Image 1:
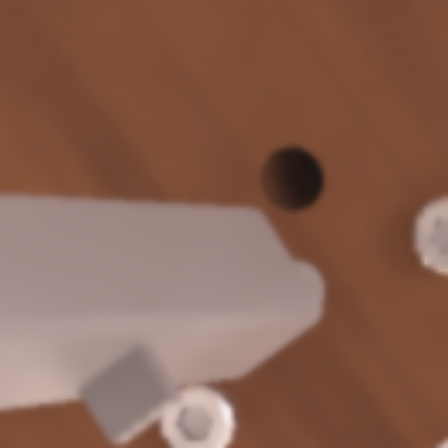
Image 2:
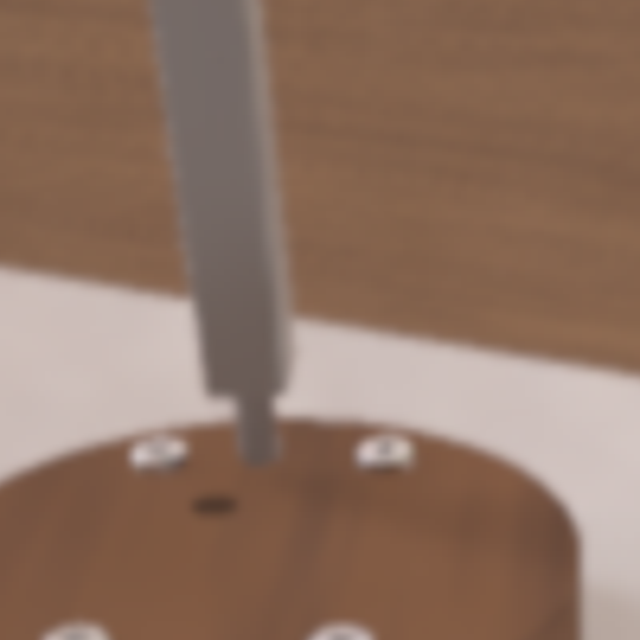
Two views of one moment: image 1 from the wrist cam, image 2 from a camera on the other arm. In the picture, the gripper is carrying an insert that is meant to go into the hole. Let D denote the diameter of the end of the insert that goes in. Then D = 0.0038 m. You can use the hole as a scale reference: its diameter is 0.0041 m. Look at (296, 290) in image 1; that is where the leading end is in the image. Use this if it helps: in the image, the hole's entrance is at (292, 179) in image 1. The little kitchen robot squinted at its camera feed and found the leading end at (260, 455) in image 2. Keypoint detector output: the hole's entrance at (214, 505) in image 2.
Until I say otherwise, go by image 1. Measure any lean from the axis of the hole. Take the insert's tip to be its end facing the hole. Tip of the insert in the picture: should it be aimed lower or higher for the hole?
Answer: higher
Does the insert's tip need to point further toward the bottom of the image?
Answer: No
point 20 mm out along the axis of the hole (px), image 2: (195, 282)
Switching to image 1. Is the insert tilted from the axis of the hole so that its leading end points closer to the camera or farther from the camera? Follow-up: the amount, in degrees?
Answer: closer, 1°
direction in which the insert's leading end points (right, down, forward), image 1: [0.18, 0.01, 0.98]
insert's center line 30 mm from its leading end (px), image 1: (54, 300)
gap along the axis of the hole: 2.1 mm
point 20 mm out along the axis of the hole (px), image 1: (171, 213)
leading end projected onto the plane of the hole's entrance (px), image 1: (306, 286)
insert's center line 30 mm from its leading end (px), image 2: (221, 131)
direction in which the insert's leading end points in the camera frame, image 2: [0.10, 0.75, 0.66]
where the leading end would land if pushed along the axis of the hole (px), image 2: (262, 476)
